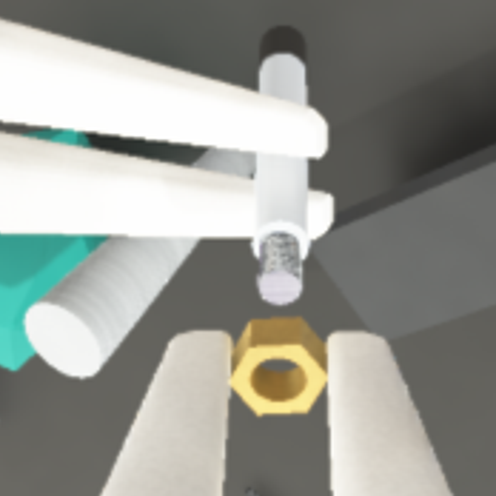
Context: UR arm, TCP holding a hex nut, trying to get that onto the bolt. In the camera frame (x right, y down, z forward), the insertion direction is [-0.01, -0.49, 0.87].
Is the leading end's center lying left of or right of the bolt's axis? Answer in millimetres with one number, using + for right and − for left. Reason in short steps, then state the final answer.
Leading end at (279, 350), bolt at (280, 287)
Gap along the axis ≈ 27.4 mm
Pushed straight on, it lands at (281, 216)
Its miss has a component of 0.2 px right
Scale that way ≈ 7.57 px/mm
Offset = 0.2 / 7.57 = 0.0 mm
Answer: 0.0
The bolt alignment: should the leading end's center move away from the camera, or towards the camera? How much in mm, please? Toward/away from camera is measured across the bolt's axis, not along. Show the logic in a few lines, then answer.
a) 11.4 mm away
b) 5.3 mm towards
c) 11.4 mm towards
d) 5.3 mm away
Leading end at (279, 350), bolt at (280, 287)
Gap along the axis ≈ 27.4 mm
Pushed straight on, it lands at (281, 216)
Its miss has a component of 71.4 px towards the camera
Scale that way ≈ 6.24 px/mm
Offset = 71.4 / 6.24 = 11.4 mm
Answer: a
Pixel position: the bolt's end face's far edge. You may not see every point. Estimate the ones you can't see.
(280, 305)
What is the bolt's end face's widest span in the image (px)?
43
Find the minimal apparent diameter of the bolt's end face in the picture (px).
35
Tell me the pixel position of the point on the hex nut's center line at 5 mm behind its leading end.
(278, 379)
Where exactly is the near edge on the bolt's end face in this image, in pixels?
(280, 270)
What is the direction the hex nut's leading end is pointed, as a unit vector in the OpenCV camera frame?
[0.01, -0.50, 0.86]
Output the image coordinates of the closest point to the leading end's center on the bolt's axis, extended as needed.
(278, 427)
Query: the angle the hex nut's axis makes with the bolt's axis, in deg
1
